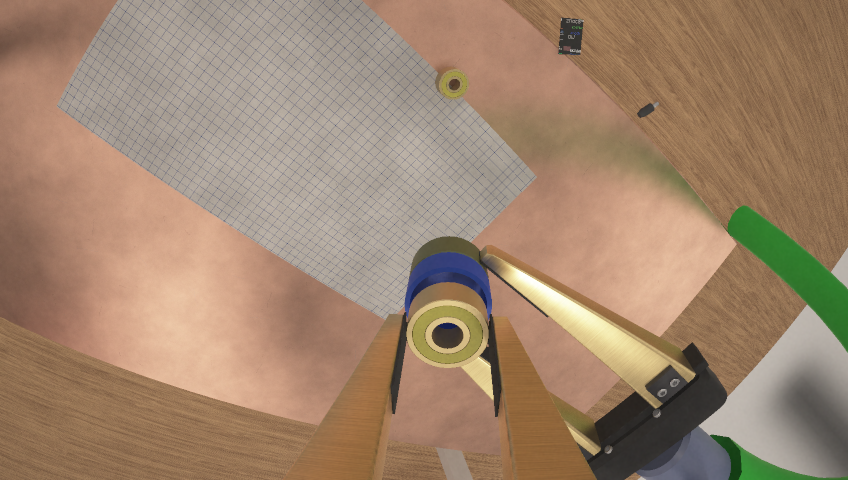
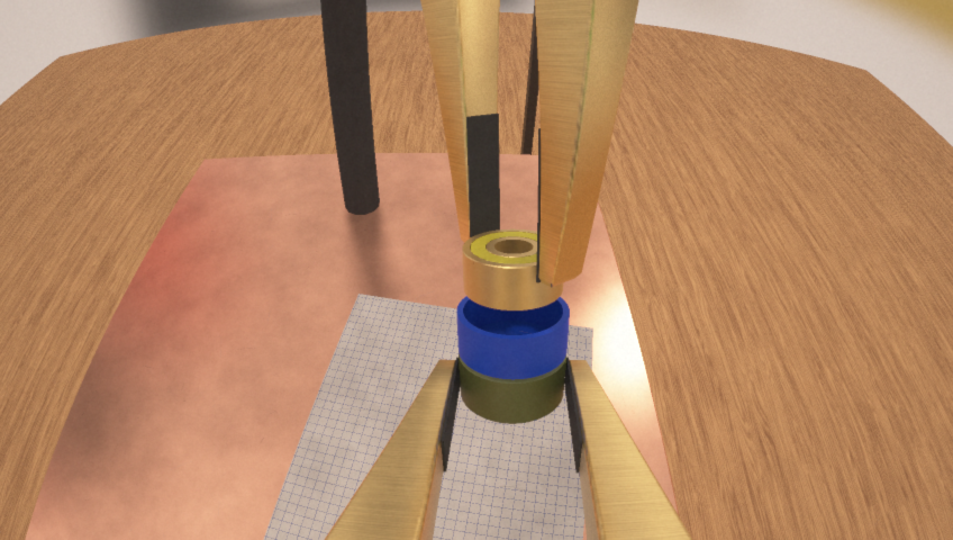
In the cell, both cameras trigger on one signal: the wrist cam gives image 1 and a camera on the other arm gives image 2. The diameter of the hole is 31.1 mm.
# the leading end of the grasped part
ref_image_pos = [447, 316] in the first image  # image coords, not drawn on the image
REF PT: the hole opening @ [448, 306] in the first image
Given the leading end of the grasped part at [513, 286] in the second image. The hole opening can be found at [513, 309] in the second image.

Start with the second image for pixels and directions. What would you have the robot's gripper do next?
It's lined up and straight, so slide it straight in.

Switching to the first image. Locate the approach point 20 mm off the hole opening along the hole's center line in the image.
[447, 334]

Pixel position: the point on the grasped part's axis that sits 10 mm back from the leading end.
[447, 331]

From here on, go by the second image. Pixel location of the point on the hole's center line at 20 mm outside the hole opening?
[513, 249]

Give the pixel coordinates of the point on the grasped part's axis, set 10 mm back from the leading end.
[513, 255]

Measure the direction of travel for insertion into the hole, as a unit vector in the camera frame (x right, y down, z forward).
[0.02, 0.91, 0.41]

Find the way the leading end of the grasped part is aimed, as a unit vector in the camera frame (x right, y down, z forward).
[0.02, 0.91, 0.41]

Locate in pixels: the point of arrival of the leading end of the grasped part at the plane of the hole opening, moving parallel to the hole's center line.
[513, 309]

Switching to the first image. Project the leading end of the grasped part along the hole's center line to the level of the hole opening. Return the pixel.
[448, 306]
